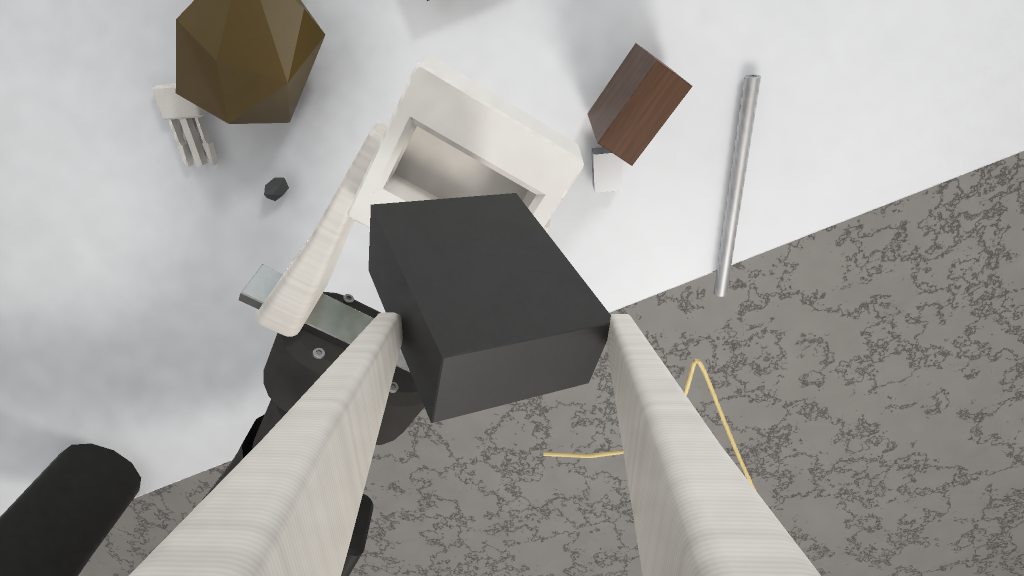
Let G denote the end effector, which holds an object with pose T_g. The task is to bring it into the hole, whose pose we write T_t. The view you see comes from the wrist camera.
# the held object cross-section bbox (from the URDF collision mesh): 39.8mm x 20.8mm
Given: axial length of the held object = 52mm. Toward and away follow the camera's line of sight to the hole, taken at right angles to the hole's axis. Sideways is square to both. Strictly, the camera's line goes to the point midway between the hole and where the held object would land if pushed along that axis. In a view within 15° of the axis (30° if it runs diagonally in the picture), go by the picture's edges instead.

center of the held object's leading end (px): [442, 230]
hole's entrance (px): [458, 193]
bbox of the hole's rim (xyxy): [381, 126, 536, 254]
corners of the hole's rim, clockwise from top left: [413, 126], [536, 196], [499, 254], [381, 191]
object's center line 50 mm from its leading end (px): [521, 366]
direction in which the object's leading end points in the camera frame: [-0.41, -0.66, 0.63]
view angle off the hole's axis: 20.0°
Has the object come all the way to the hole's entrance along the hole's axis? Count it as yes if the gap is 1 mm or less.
no
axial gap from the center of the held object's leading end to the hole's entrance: 24 mm
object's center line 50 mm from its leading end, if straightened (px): [408, 329]
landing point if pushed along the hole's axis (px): [453, 200]
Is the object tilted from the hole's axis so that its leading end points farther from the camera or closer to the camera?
closer
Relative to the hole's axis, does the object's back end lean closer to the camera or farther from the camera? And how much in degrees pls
farther, 6.6°
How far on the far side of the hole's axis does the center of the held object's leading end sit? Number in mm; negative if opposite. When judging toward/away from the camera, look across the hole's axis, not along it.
+3
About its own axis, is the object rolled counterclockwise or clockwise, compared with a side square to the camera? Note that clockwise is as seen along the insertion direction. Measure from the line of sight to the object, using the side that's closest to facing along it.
clockwise
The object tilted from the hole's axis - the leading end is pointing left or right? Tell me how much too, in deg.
left, 30.3°
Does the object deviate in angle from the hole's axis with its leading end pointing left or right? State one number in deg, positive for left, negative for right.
+30.3
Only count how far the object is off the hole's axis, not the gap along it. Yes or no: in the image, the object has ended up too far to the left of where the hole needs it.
Yes
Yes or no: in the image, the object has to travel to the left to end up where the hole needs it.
No
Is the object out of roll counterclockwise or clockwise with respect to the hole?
counterclockwise
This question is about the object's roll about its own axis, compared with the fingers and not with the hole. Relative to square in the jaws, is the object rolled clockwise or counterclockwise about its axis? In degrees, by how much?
clockwise, 13.1°
